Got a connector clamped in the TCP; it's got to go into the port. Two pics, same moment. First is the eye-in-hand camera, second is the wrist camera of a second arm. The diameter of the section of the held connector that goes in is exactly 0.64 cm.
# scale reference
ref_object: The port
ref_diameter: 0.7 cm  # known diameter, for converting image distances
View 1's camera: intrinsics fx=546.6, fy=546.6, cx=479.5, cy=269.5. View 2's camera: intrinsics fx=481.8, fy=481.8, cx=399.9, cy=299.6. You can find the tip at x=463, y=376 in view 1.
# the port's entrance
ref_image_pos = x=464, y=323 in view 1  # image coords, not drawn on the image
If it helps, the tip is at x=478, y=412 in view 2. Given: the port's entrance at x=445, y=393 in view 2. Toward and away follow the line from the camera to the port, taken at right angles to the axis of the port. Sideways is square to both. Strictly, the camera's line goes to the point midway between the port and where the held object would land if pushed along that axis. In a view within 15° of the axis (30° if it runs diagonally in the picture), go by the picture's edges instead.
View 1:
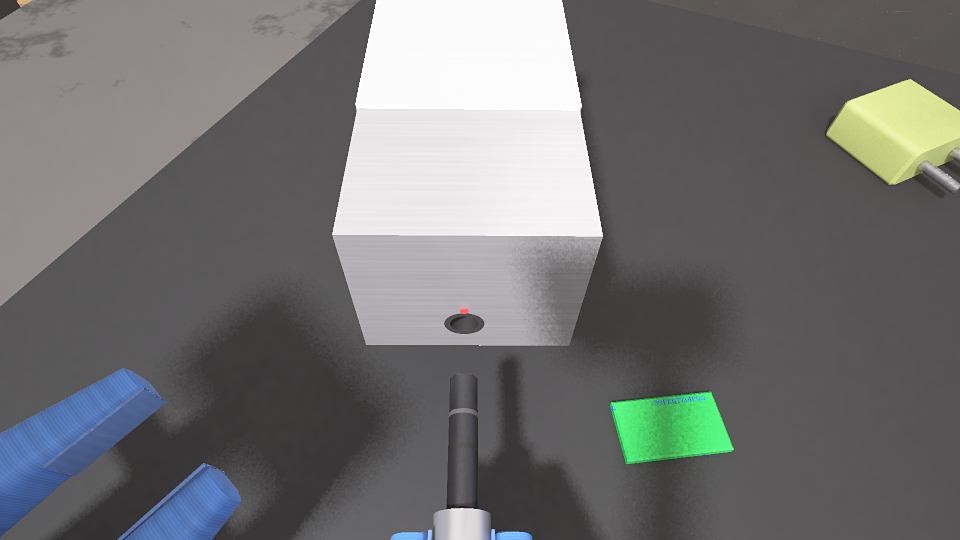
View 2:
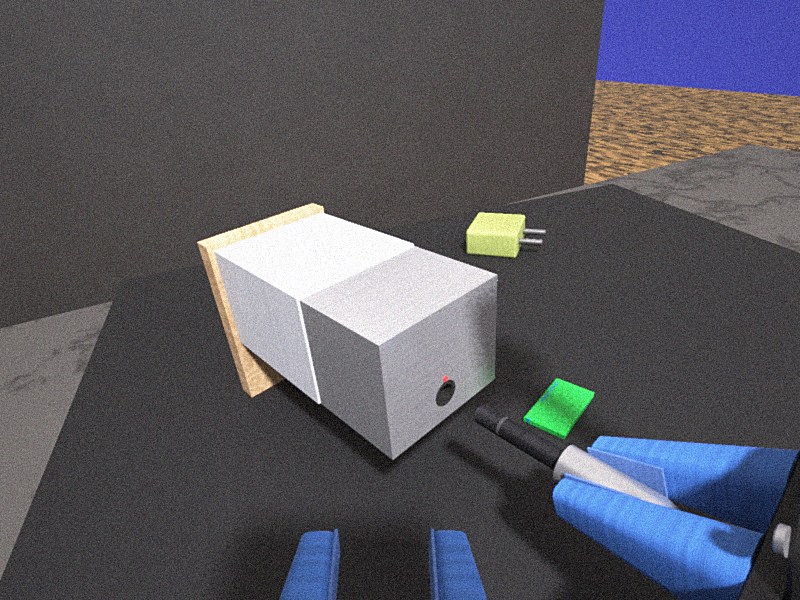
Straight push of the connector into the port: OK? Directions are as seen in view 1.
Yes. It's lined up and straight, so slide it straight in.
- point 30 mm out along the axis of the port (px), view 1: x=463, y=444
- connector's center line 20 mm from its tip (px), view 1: x=462, y=464
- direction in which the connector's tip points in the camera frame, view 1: [-0.01, -0.81, 0.59]
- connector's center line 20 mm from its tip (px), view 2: x=532, y=444
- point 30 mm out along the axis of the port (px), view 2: x=521, y=437
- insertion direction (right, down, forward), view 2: [-0.69, -0.32, 0.65]
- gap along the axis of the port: 14.1 mm
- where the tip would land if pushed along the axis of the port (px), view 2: x=445, y=393
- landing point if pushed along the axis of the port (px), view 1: x=464, y=323
